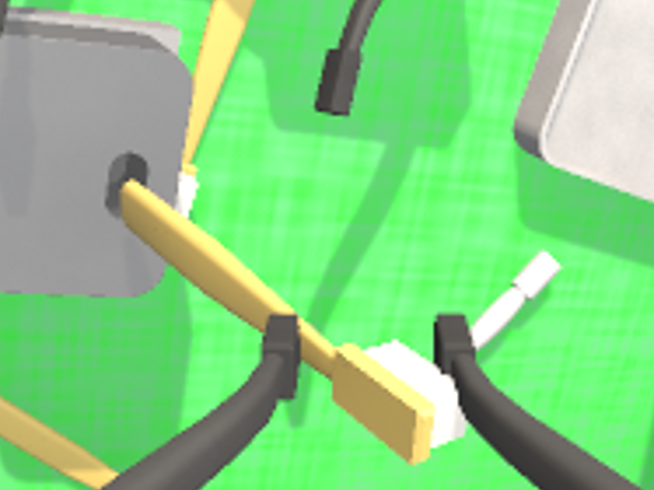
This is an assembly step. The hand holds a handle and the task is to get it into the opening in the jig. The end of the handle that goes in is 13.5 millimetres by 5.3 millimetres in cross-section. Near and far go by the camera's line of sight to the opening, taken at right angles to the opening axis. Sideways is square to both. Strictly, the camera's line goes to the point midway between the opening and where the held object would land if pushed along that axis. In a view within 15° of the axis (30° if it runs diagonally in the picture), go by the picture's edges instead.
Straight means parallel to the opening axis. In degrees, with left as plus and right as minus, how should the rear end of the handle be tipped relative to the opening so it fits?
+12°

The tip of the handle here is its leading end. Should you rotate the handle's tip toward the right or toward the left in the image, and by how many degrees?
Toward the right, 12°

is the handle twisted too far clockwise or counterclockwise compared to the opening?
counterclockwise

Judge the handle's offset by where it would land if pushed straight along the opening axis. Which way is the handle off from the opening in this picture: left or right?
left

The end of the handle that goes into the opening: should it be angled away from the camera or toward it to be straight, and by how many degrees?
Away from the camera, 8°

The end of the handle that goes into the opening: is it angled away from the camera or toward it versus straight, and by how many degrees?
Toward the camera, 8°

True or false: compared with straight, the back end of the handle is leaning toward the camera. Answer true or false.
false
